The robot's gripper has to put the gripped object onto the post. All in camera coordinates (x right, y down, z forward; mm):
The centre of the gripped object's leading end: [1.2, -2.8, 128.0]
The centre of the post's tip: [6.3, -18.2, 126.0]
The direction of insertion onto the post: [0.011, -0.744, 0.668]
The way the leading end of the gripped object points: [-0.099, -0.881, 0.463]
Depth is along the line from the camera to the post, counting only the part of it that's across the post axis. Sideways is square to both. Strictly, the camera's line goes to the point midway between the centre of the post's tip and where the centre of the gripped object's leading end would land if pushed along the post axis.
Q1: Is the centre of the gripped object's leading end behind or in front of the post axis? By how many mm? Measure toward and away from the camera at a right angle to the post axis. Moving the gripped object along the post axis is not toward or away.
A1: 12 mm behind

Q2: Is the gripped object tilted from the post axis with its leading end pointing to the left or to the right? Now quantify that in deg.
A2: 6° left

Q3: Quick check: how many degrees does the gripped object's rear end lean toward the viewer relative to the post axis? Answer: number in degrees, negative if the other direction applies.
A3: -14

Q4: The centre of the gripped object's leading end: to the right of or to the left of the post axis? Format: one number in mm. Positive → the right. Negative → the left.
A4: -5
